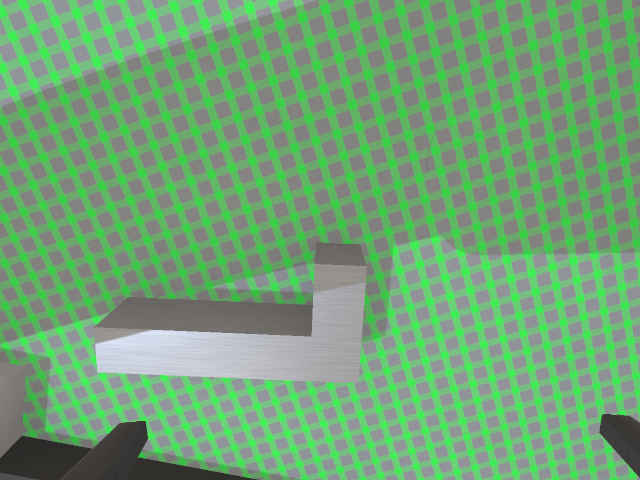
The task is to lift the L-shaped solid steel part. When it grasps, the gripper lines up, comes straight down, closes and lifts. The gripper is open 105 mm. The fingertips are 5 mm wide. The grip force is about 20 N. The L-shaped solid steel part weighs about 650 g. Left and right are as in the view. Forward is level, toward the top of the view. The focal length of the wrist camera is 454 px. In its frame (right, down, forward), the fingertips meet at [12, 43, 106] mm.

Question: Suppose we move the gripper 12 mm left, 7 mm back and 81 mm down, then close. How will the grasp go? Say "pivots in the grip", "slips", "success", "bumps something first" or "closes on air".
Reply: bumps something first

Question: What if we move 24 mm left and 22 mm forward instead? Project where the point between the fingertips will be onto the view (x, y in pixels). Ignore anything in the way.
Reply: [268, 337]

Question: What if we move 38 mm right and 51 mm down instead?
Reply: [467, 330]
